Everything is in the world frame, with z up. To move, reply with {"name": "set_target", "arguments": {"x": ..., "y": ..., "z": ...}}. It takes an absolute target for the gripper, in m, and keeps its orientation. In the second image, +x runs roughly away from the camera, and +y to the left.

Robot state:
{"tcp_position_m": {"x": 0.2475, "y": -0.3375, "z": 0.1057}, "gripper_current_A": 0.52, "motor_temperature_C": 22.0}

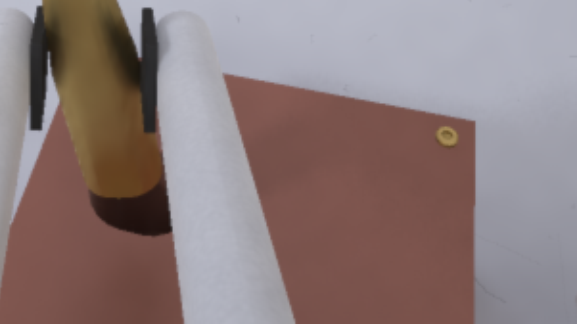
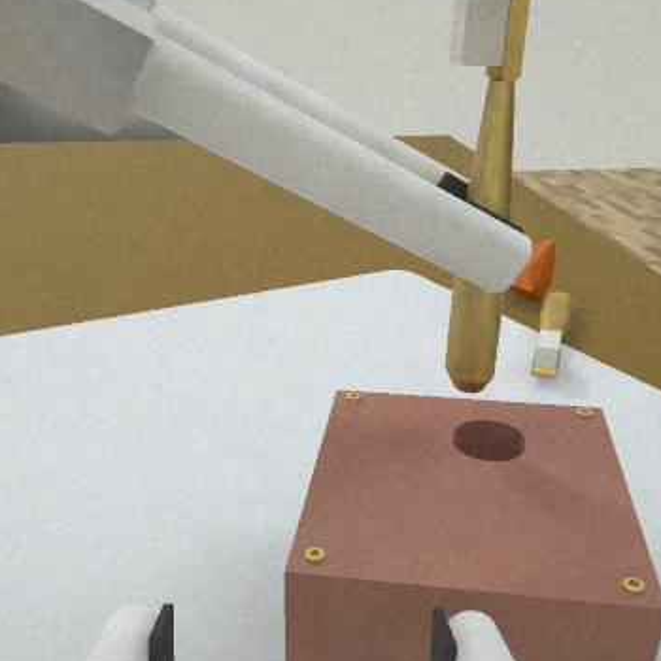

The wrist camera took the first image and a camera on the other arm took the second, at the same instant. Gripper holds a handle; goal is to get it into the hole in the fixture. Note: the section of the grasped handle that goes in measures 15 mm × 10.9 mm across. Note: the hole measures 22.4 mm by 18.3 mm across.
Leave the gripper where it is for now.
{"name": "set_target", "arguments": {"x": 0.2475, "y": -0.3375, "z": 0.1057}}
